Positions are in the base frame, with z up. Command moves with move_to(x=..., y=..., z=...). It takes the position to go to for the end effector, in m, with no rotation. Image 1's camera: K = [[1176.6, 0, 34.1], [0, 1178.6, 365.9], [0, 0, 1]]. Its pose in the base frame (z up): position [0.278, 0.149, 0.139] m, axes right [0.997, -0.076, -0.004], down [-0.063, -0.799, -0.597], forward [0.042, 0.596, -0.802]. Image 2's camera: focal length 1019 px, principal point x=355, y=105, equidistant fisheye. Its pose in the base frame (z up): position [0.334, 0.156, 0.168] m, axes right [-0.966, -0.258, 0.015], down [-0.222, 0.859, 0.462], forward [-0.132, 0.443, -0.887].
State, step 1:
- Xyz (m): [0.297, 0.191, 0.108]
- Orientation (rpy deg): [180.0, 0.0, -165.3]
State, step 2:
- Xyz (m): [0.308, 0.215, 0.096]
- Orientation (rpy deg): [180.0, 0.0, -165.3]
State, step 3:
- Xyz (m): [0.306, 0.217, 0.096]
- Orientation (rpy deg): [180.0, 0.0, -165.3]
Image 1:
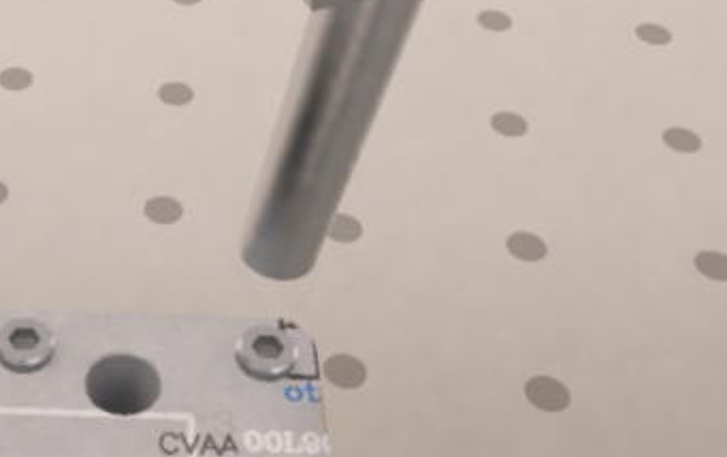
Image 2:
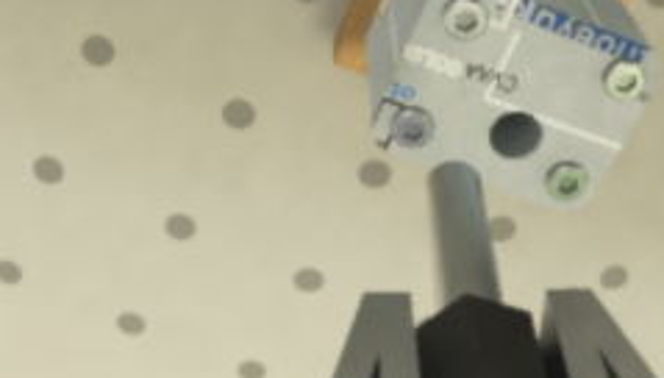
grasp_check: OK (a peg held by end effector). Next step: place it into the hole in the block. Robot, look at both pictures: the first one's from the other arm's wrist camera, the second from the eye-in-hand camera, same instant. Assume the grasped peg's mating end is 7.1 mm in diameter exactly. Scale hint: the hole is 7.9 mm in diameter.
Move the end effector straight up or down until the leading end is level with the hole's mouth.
move_to(x=0.306, y=0.217, z=0.076)
